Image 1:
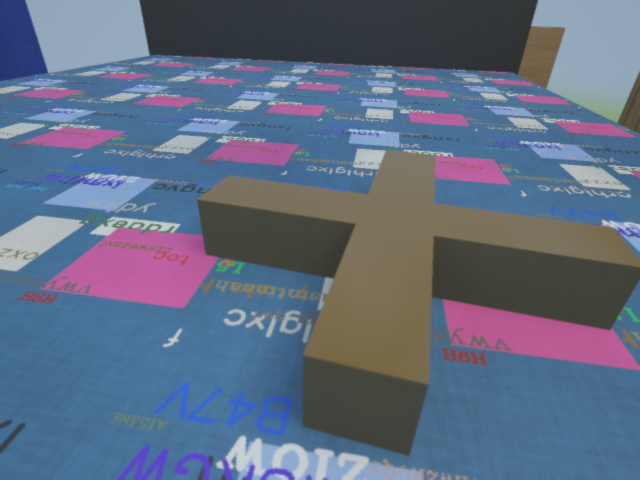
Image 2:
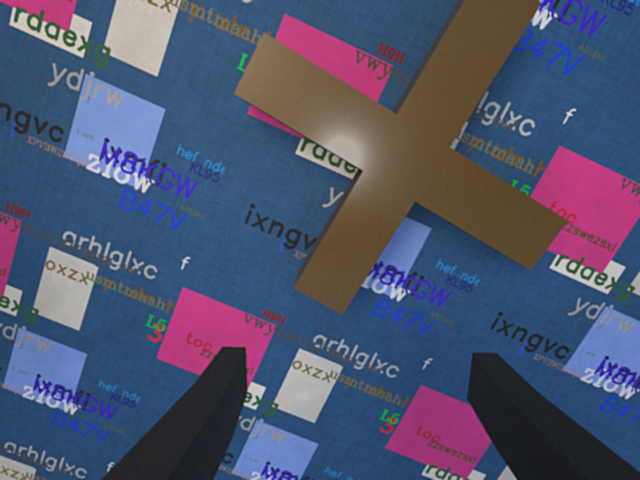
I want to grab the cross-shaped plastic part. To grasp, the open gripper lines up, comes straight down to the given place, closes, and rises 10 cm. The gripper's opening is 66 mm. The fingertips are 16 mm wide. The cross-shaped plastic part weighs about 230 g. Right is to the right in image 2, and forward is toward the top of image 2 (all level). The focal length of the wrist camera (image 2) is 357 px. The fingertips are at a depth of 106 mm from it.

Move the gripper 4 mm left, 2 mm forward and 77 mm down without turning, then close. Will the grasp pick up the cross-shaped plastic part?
No.

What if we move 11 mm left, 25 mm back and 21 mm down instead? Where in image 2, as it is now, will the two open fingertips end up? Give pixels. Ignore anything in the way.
(232, 396) and (410, 400)

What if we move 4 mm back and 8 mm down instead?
(252, 367) and (459, 372)
